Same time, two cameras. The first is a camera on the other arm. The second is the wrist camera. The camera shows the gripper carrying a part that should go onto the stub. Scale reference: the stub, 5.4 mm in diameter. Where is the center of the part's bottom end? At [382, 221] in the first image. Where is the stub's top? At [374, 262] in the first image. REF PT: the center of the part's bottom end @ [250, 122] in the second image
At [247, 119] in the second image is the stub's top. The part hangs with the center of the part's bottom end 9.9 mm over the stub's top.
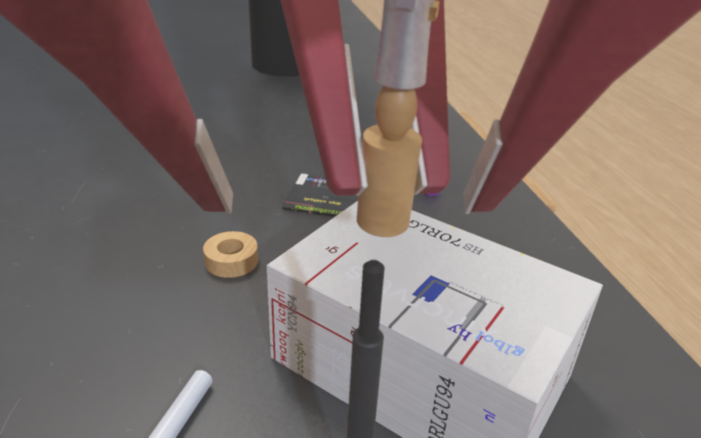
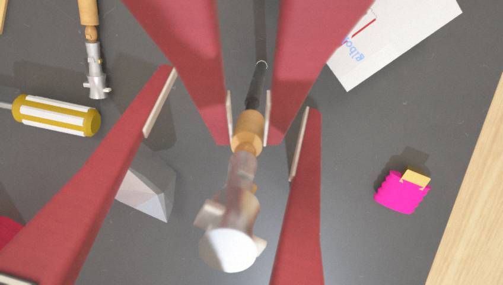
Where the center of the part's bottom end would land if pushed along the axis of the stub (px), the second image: [252, 114]
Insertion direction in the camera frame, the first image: [-0.04, 0.84, 0.54]
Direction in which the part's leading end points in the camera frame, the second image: [0.08, -0.48, 0.87]
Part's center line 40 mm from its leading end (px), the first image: [402, 57]

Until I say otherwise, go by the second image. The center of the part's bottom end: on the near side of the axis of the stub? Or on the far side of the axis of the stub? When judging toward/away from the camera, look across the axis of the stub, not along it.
Near side
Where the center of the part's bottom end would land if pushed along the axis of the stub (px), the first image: [379, 255]

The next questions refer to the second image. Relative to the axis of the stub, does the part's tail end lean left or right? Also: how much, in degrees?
Right, 1.1°

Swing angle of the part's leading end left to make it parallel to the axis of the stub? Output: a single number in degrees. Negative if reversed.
-1.1
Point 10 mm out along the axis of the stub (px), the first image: [376, 228]

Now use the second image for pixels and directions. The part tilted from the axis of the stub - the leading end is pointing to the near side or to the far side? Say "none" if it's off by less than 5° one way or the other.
none

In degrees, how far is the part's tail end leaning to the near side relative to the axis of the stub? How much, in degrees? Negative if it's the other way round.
-2.9
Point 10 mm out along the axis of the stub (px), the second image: [245, 127]
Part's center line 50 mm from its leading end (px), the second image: [239, 185]
